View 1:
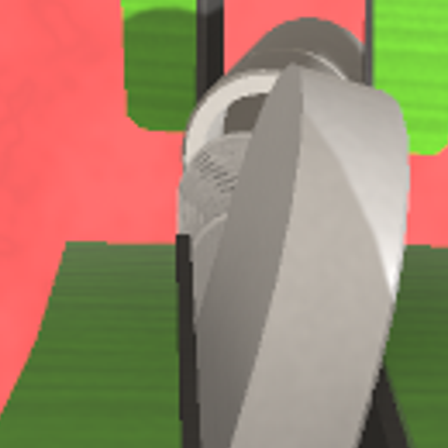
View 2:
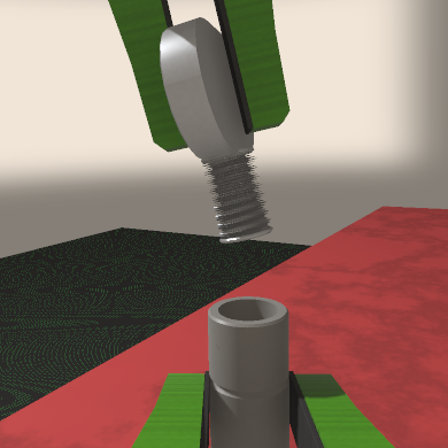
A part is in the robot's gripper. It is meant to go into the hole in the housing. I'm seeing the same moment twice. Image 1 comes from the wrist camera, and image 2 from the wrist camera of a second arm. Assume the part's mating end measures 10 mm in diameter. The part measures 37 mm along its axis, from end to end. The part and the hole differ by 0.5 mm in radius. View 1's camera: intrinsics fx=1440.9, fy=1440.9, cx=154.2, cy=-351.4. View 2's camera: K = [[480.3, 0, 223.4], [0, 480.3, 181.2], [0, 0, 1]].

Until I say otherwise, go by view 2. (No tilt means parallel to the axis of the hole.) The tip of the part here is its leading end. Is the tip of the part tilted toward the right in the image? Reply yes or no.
yes
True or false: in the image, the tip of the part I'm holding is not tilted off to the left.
True
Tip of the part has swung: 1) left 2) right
2
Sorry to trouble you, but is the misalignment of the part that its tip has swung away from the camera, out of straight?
No
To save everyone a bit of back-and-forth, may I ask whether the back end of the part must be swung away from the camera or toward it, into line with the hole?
Toward
